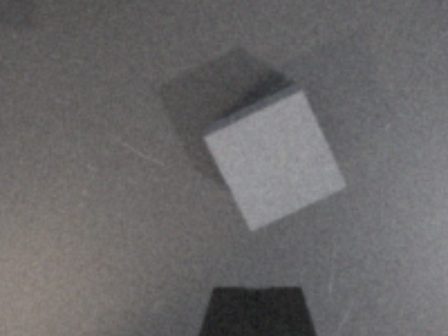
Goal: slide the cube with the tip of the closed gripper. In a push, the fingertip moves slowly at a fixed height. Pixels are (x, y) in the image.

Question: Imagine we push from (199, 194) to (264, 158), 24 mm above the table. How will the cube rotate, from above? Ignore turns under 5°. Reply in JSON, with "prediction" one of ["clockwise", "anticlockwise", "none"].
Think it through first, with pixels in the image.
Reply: In the image, it goes mostly right.
The center of mass is at (274, 152).
The push's line passes through the center of mass.
Pushing right, through the center of mass, slides it with almost no turn.
Answer: {"prediction": "none"}
